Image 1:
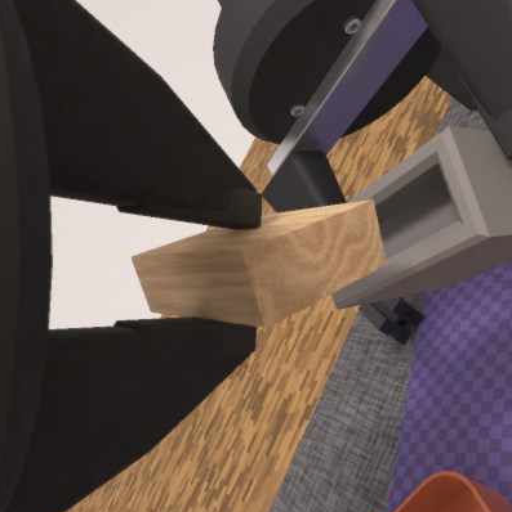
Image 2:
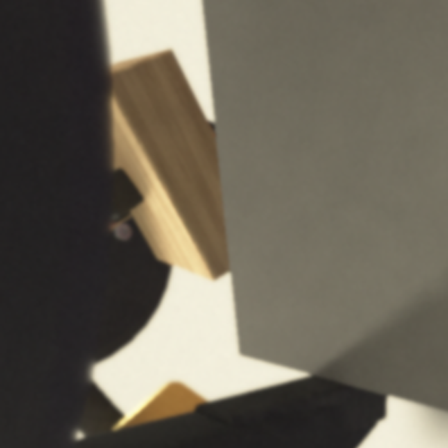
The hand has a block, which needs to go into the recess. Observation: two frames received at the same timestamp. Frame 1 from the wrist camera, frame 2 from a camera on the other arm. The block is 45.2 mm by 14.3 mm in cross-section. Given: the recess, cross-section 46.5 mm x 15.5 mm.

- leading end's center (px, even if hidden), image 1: x=309, y=237
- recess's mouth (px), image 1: x=380, y=230
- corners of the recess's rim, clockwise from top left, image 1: x=324, y=237, x=433, y=162, x=454, y=220, x=339, y=283
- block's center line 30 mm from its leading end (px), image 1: x=211, y=278
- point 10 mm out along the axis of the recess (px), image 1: x=354, y=232
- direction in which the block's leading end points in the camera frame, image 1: [0.69, -0.38, 0.62]
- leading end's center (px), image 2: x=195, y=169
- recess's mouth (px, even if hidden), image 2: x=279, y=172
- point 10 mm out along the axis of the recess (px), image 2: x=243, y=171
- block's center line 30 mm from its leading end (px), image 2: x=146, y=164
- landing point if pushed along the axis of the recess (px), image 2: x=280, y=172
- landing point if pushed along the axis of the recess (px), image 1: x=380, y=231
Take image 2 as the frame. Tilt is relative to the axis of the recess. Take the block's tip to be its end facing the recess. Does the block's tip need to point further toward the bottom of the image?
No
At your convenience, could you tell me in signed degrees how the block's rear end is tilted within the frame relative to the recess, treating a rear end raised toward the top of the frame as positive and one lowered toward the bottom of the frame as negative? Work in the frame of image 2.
+2°
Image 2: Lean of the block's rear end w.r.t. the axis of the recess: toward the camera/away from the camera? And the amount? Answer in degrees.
away, 14 degrees
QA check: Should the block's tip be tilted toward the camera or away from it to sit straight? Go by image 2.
The tip should be tilted 14° away from the camera.
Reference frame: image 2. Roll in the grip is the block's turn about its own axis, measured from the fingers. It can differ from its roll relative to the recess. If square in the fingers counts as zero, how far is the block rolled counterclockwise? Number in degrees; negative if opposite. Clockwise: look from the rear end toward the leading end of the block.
2
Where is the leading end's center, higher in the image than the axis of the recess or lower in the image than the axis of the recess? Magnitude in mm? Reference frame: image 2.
0.0 mm
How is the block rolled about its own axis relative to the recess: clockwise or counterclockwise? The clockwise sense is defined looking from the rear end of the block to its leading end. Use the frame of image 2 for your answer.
clockwise
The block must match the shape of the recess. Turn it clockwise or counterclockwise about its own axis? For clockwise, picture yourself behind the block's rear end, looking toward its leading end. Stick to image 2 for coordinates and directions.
counterclockwise
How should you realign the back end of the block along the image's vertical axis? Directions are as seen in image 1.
Tilt it up
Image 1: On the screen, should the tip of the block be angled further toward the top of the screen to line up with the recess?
No
